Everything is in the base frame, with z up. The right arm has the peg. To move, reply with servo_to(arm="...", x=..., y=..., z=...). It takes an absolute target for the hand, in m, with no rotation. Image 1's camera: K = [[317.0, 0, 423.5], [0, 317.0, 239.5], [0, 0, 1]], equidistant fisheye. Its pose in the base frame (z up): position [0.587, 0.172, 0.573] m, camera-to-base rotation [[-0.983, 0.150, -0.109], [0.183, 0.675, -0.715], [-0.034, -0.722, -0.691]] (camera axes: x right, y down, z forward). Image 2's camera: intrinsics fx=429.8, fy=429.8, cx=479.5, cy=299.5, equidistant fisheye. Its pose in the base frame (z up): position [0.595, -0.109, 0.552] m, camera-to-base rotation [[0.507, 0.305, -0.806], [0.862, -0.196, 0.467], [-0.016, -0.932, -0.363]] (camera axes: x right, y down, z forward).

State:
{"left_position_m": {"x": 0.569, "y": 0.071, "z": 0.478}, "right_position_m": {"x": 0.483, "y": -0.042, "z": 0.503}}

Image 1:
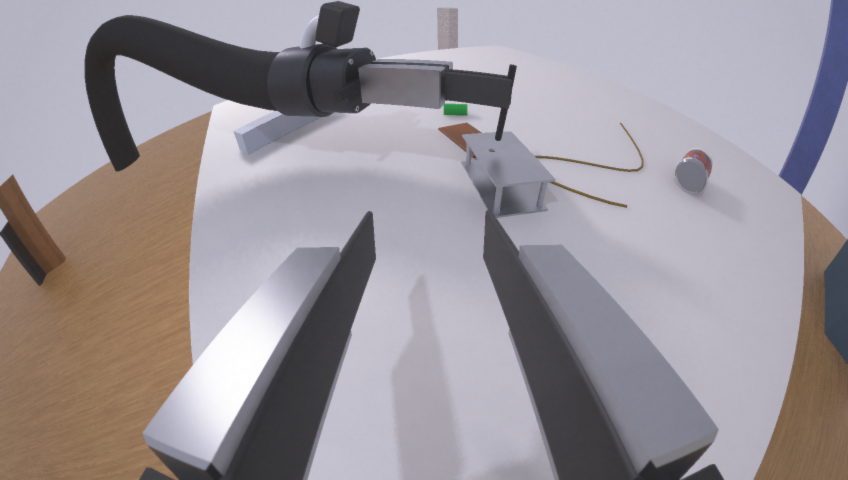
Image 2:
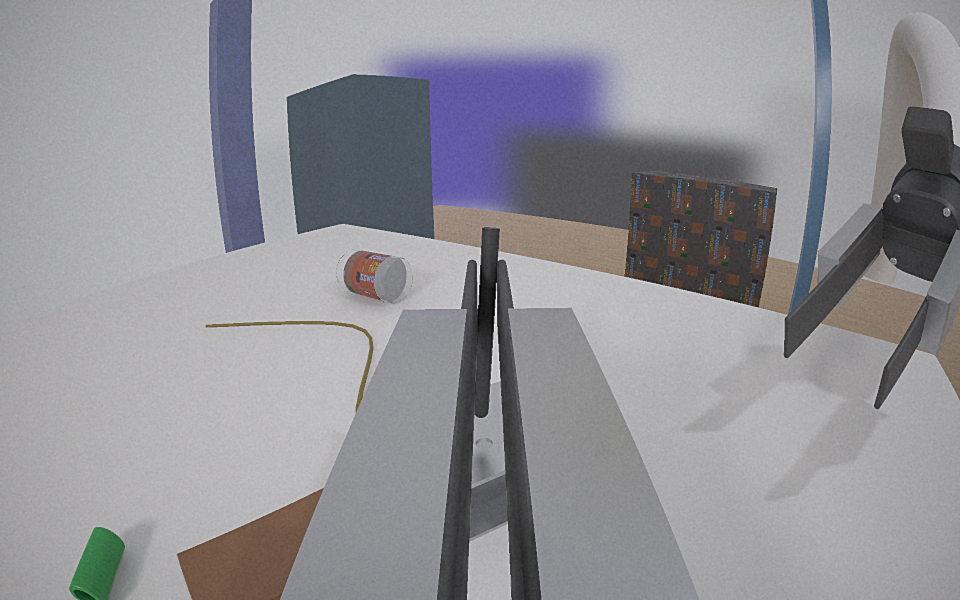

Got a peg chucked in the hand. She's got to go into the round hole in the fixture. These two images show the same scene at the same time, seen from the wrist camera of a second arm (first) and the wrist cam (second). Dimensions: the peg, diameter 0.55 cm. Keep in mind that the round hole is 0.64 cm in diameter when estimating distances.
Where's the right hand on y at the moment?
-0.042
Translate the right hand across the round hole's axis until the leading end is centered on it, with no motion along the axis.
servo_to(arm="right", x=0.487, y=-0.043, z=0.503)
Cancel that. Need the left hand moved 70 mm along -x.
servo_to(arm="left", x=0.499, y=0.071, z=0.478)
